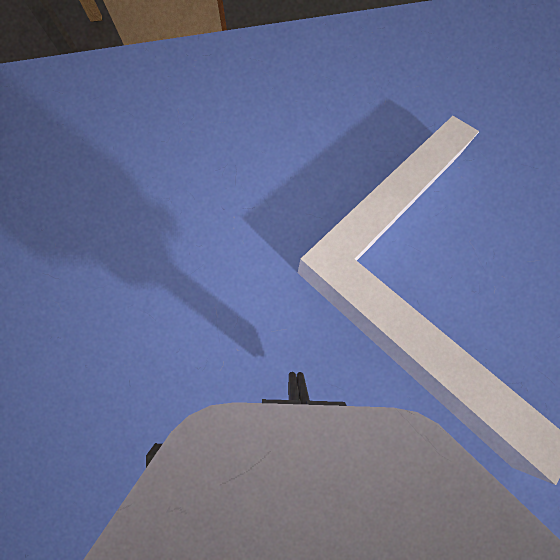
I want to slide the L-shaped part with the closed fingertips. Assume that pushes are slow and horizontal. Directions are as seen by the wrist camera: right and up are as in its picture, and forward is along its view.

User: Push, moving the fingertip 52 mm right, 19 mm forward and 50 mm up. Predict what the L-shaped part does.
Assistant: It slides along with almost no turn.
